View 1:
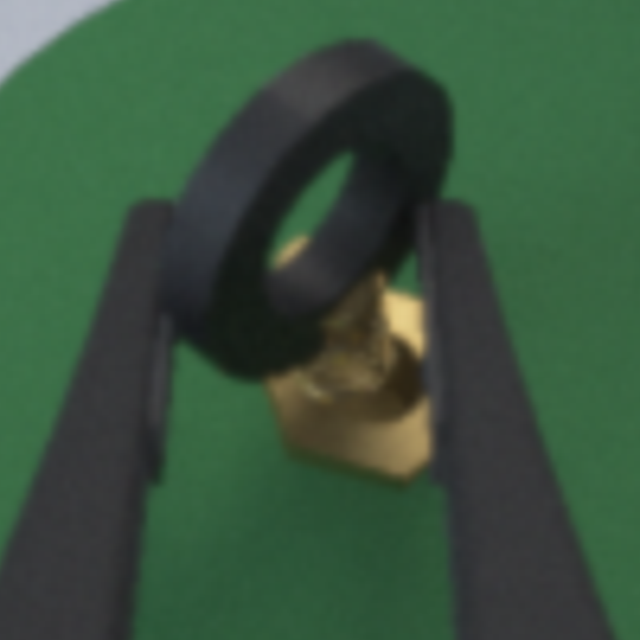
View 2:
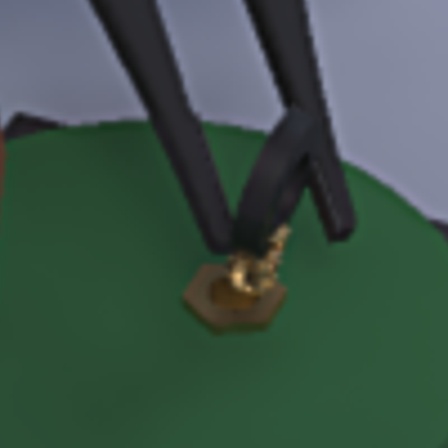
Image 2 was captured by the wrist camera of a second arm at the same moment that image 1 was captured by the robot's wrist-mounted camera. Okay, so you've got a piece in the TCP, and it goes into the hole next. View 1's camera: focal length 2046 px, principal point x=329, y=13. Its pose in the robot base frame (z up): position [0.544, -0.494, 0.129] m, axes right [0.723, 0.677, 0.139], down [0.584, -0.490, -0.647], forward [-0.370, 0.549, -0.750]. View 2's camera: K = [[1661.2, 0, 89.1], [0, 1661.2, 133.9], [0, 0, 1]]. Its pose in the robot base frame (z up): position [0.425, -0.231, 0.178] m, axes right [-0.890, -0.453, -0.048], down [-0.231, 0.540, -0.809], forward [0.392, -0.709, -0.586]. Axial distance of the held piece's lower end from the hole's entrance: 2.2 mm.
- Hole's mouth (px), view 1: x=370, y=374
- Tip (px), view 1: x=342, y=356
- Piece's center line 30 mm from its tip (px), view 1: x=288, y=110
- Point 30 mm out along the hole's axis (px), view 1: x=442, y=132
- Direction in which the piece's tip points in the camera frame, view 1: [0.12, 0.64, 0.76]
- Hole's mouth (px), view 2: x=234, y=292
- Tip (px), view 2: x=248, y=279
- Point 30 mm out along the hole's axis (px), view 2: x=234, y=144
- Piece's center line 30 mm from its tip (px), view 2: x=295, y=124
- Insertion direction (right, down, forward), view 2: [0.05, 0.81, 0.59]
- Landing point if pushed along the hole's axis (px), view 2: x=248, y=289
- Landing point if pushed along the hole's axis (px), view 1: x=338, y=371
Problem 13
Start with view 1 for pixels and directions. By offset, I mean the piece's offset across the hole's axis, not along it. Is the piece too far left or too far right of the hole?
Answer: left
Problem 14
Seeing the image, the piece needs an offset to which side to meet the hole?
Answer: The right
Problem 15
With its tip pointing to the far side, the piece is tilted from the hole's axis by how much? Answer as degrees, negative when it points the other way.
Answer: +4
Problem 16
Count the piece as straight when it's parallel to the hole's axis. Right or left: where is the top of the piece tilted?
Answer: left
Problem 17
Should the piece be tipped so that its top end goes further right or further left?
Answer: right
